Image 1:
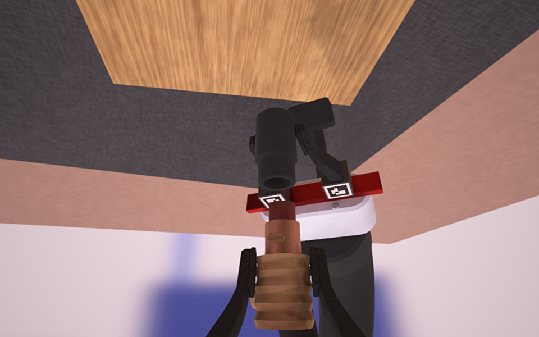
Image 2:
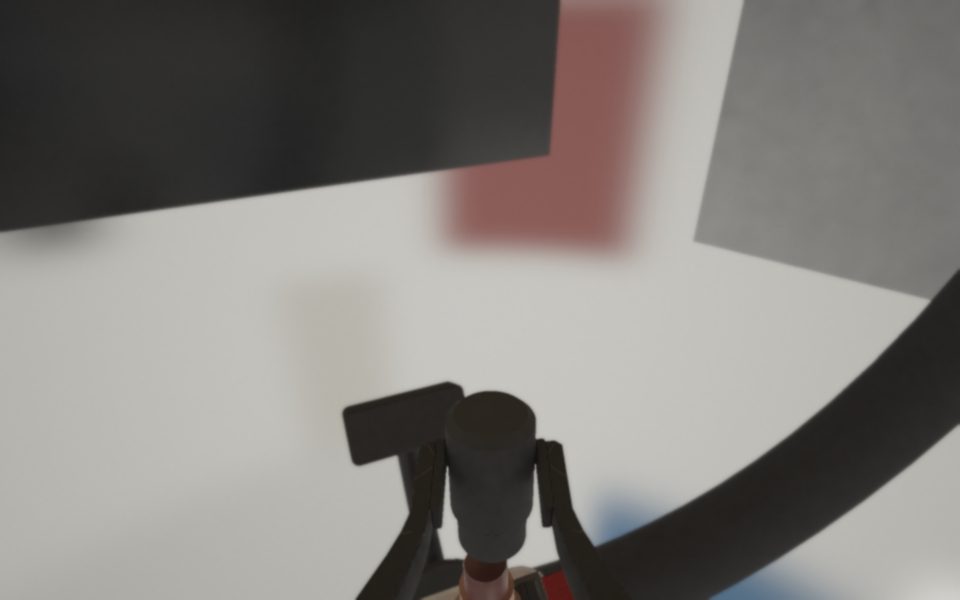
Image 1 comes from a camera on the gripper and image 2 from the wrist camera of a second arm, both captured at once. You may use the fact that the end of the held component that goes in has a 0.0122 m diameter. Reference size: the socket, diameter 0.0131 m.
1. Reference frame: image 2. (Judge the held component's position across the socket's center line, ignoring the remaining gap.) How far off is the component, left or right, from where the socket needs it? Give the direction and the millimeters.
1.9 mm left

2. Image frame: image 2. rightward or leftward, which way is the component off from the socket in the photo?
leftward

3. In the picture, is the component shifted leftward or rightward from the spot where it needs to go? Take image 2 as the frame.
It's shifted leftward.

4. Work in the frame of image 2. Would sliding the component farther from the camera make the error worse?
No

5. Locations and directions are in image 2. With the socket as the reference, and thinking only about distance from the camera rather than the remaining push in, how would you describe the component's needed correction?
Further from the camera

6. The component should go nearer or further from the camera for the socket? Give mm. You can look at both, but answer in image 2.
Further, 0.6 mm.
